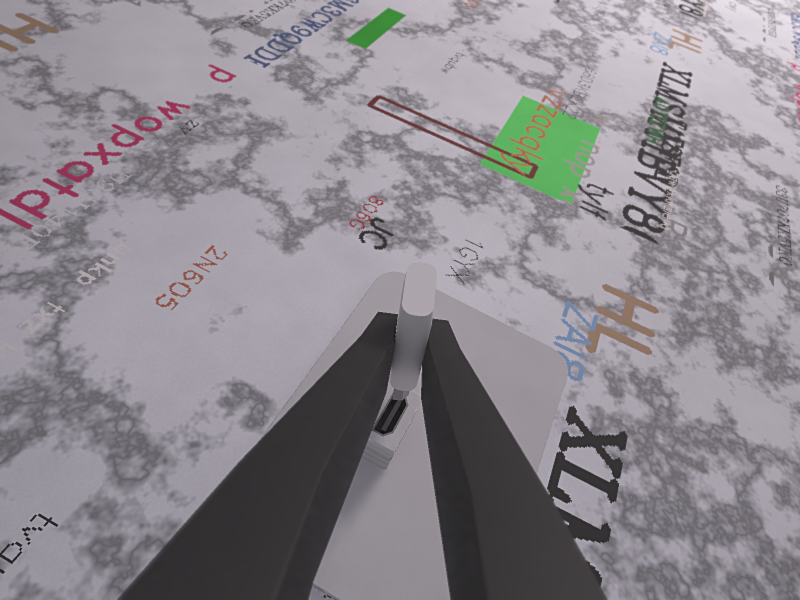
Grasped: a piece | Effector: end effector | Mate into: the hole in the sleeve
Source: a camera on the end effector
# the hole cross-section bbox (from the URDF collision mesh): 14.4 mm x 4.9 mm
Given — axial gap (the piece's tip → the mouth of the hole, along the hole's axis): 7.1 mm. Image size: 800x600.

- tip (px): (402, 379)
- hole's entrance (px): (392, 414)
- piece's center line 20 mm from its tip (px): (409, 346)
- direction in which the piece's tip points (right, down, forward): [-0.08, 0.56, 0.82]
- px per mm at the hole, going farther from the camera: 3.0
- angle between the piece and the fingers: 49°
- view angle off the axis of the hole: 28°
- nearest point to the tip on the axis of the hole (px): (396, 403)
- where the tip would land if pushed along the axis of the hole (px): (398, 390)

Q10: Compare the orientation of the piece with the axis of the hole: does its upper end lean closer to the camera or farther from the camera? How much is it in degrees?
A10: 6° closer

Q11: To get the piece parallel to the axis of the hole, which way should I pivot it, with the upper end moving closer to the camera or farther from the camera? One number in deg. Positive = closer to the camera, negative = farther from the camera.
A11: -6

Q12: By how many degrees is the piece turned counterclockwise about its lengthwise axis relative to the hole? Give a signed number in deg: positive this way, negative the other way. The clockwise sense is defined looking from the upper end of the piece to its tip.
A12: +20

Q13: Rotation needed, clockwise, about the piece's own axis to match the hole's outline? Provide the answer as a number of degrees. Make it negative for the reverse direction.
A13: +20

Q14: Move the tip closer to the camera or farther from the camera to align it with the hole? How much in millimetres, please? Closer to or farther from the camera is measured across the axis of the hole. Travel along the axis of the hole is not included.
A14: 8 mm closer
